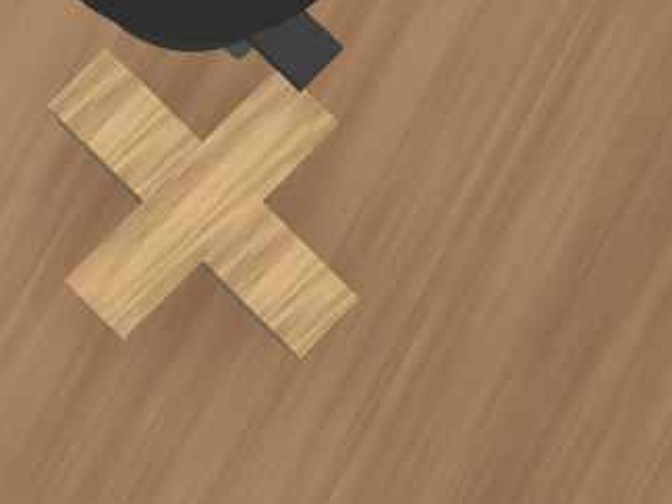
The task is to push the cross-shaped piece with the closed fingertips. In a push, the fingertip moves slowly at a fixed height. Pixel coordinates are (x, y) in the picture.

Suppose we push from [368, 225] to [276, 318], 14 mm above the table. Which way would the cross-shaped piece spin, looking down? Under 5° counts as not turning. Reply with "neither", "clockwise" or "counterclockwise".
clockwise
